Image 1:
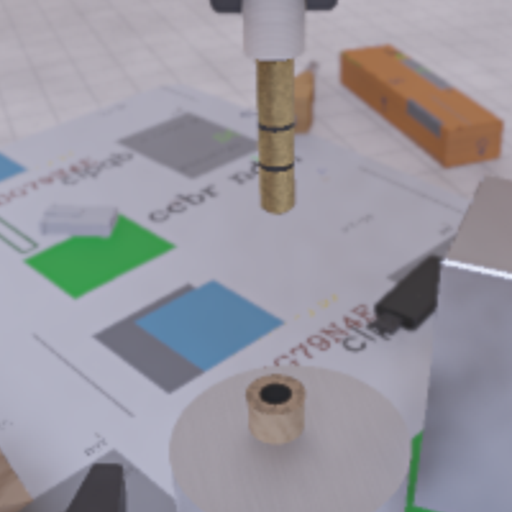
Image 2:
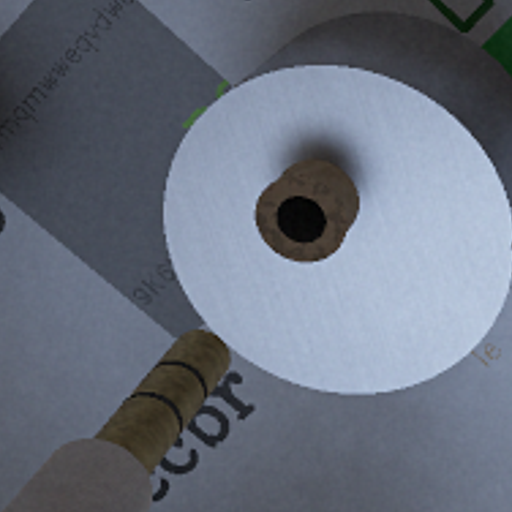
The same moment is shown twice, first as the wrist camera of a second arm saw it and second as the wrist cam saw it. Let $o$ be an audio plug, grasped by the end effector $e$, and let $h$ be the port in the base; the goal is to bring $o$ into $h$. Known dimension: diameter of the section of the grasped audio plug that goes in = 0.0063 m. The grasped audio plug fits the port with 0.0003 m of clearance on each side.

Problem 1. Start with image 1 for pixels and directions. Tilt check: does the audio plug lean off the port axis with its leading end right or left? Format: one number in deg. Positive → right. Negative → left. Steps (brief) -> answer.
Leading end at [277, 208]
30 mm back along its center line: [274, 50]
If it were straight, that would be at [274, 50]
The difference has a component of 0.0 px right
At about 6.17 px/mm, that's 0.0 / 6.17 = 0.0 mm
Its tail end leans asin(0.0 / 30) = 0° that way
Answer: 0
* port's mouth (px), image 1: [275, 394]
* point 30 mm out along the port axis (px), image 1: [272, 274]
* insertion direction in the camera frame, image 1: [0.00, 0.79, 0.61]
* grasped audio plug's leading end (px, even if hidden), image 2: [204, 352]
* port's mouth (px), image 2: [301, 219]
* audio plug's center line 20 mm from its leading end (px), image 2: [138, 435]
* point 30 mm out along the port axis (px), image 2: [233, 303]
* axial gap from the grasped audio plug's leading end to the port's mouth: 44.1 mm
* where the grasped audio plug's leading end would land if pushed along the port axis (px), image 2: [310, 219]
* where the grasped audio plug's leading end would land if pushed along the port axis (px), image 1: [281, 394]
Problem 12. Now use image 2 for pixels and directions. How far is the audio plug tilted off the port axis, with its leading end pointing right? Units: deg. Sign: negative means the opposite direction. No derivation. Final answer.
0
